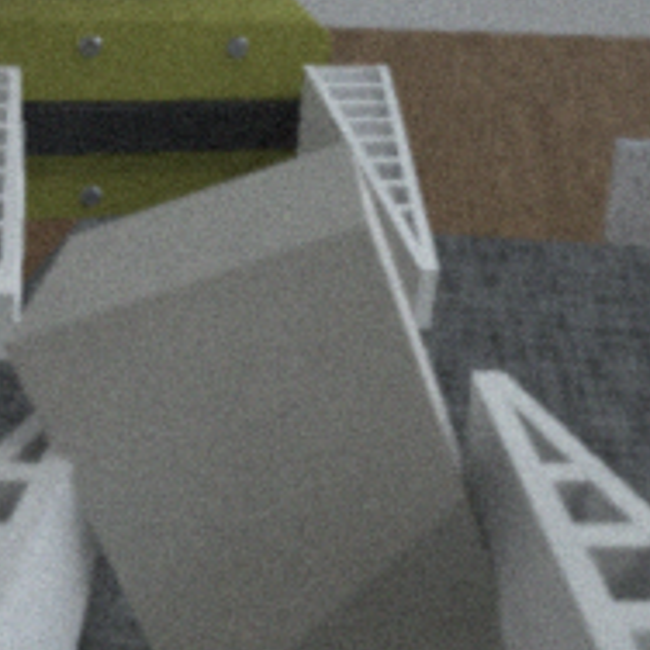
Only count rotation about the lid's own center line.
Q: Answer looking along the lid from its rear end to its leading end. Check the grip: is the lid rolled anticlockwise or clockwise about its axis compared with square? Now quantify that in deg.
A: anticlockwise, 20°
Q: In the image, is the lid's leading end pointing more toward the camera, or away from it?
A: away
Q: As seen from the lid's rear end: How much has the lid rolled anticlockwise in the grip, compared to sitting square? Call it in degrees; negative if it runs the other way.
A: 20
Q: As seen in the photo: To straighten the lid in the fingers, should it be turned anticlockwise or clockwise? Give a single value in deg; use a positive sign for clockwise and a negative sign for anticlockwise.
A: 20
